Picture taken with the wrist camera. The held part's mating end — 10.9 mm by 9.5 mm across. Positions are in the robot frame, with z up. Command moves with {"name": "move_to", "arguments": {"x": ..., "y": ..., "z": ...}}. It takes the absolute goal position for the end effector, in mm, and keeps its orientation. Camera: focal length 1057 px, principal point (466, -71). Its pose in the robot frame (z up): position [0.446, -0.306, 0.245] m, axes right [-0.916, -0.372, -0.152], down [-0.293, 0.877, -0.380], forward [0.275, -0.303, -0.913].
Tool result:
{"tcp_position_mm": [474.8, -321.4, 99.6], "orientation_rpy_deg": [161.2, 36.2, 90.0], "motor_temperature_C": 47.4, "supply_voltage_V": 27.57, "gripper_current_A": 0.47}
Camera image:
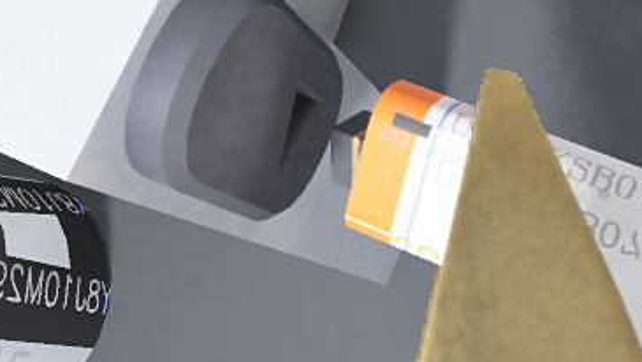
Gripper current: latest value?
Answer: 0.47 A

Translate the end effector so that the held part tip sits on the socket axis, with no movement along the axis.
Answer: {"name": "move_to", "arguments": {"x": 474.8, "y": -321.5, "z": 104.5}}

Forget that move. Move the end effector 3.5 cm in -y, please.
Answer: {"name": "move_to", "arguments": {"x": 474.8, "y": -356.4, "z": 99.6}}
